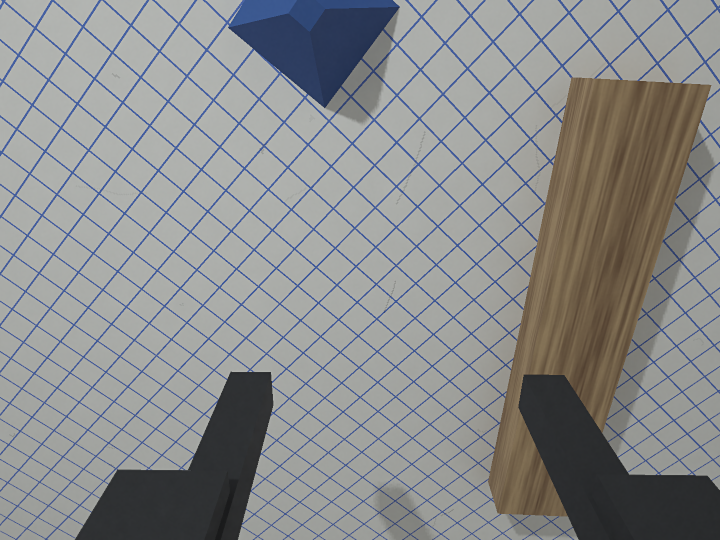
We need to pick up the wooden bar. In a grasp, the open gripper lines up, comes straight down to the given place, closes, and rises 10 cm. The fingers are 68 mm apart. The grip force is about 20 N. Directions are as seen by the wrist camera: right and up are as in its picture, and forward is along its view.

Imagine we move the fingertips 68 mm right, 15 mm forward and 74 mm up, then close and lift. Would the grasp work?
Yes.
